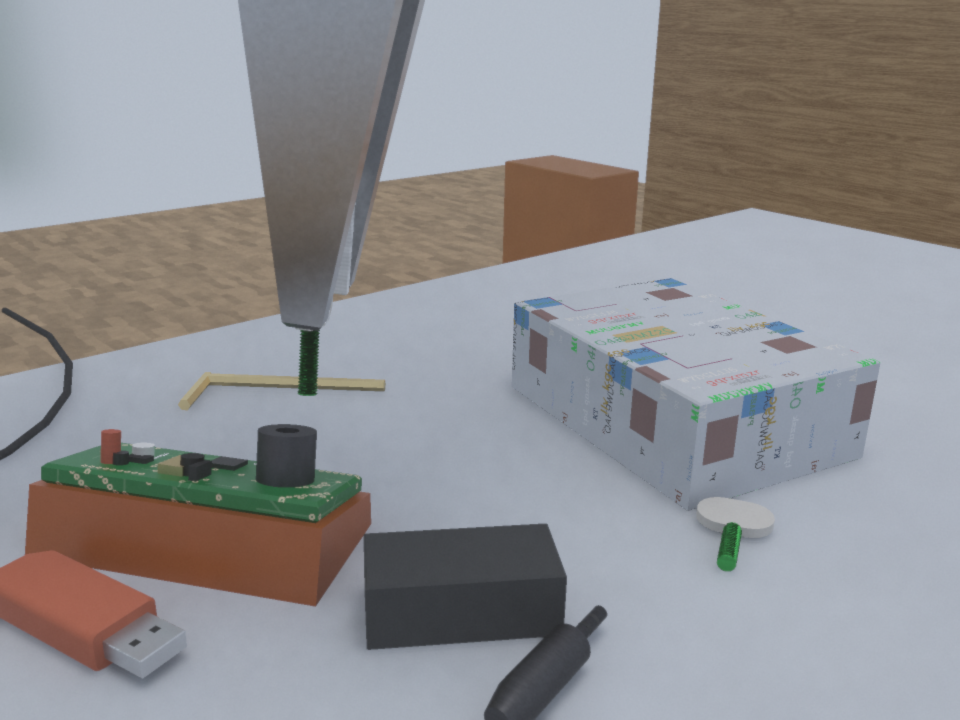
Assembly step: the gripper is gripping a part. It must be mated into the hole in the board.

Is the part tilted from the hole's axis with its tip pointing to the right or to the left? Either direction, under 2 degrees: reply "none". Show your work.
Tip at (307, 394)
10 mm back along its center line: (309, 354)
If it were straight, that would be at (309, 354)
The difference has a component of 0.3 px to the left
At about 4.1 px/mm, that's 0.3 / 4.1 = 0.1 mm
Its rear end leans asin(0.1 / 10) = 1° that way, so its tip points to the right
Answer: none
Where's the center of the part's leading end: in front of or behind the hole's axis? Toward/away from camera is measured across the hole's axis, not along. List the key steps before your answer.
Tip at (307, 394), hole at (287, 430)
Gap along the axis ≈ 10.1 mm
Pushed straight in, it lands at (305, 433)
Its miss has a component of 2.8 px toward the viewer
Scale that way ≈ 0.88 px/mm
Offset = 2.8 / 0.88 = 3.2 mm
Answer: in front
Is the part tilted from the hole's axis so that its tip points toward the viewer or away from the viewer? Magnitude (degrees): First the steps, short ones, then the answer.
Tip at (307, 394)
10 mm back along its center line: (309, 354)
If it were straight, that would be at (309, 354)
The difference has a component of 0.2 px toward the viewer
At about 0.56 px/mm, that's 0.2 / 0.56 = 0.4 mm
Its rear end leans asin(0.4 / 10) = 2° that way, so its tip points away from the viewer
Answer: away, 2 degrees
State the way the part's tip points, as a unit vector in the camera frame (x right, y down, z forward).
[-0.07, 0.98, 0.16]
